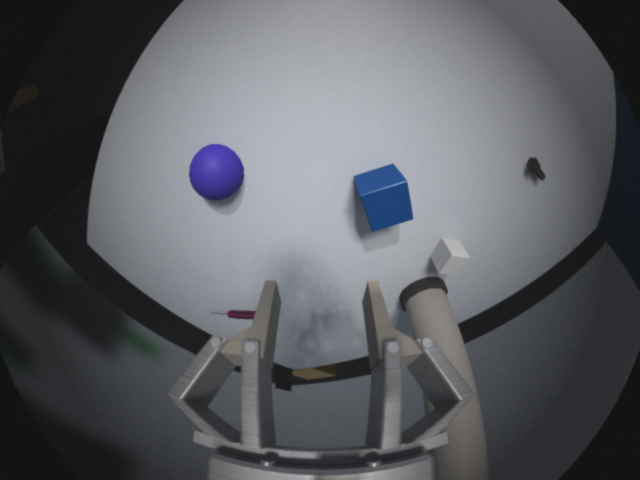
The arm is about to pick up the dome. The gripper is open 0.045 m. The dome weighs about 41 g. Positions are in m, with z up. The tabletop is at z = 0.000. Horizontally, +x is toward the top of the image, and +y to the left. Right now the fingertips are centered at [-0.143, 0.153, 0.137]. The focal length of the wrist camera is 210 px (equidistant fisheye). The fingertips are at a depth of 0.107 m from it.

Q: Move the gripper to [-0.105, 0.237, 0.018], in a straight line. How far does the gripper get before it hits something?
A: About 0.137 m

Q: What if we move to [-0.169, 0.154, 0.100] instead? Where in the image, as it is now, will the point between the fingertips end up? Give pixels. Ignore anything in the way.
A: [319, 271]

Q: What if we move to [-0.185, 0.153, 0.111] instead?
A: [321, 296]

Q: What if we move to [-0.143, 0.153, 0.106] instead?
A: [321, 251]

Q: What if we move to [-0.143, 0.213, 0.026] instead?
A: [258, 192]

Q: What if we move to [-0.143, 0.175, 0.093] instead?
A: [288, 238]

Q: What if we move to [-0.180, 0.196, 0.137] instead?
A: [257, 321]

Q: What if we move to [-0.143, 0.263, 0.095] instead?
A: [180, 239]

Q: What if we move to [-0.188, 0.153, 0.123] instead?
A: [321, 312]
